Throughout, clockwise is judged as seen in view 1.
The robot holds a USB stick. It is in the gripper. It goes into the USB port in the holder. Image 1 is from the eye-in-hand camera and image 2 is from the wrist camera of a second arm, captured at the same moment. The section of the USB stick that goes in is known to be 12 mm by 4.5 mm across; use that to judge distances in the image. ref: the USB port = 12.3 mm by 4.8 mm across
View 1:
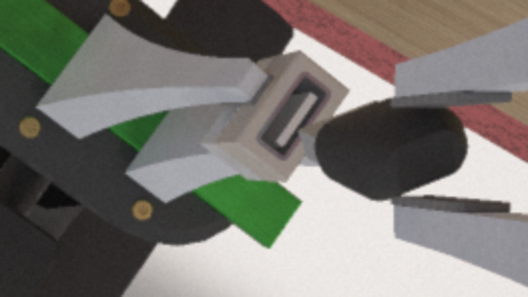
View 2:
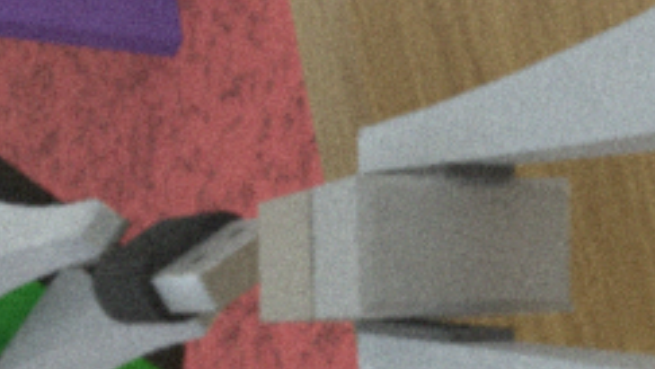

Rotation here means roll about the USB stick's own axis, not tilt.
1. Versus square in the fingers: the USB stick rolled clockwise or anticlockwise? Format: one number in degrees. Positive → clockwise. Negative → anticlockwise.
-21
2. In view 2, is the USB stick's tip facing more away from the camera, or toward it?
Toward
